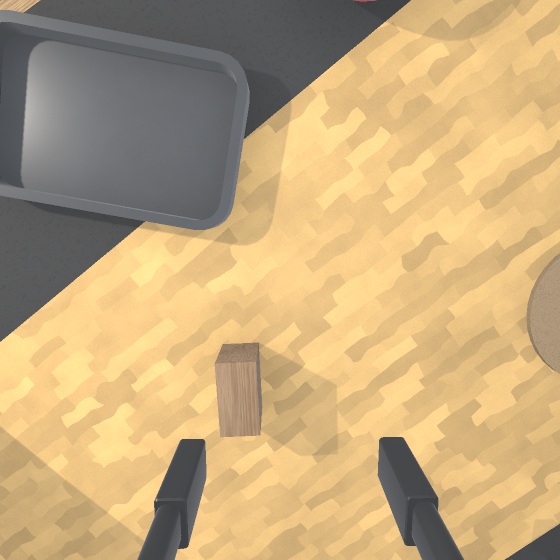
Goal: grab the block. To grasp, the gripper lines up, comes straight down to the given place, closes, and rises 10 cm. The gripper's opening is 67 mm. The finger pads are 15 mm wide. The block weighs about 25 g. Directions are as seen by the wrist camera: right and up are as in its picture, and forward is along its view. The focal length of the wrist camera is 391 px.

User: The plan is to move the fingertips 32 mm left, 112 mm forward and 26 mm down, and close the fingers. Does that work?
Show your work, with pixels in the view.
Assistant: Open fingertips: (189, 421) and (288, 421)
Their height above the table: 12 mm
Way in: clear.
The fingers overlap it by 24 mm from their tips.
Width at the pads: 24 mm
Once gripped, the pads press on it head-on.
Weight: about 25 g
Center of mass: (240, 387), 23 mm horizontally from the middle of where it's gripped
The pads can hold that.
Answer: Yes.

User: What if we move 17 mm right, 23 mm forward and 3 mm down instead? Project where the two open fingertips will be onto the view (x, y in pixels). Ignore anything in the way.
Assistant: (254, 441) and (403, 439)

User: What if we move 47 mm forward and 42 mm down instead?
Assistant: (223, 499) and (355, 498)

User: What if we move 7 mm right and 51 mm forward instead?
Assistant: (237, 414) and (366, 412)

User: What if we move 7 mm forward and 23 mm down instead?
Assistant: (209, 507) and (373, 505)

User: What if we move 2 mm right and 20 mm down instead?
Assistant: (212, 511) and (383, 509)

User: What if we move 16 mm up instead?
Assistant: (207, 416) and (379, 415)

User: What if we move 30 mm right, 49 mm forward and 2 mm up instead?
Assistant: (283, 410) and (412, 409)
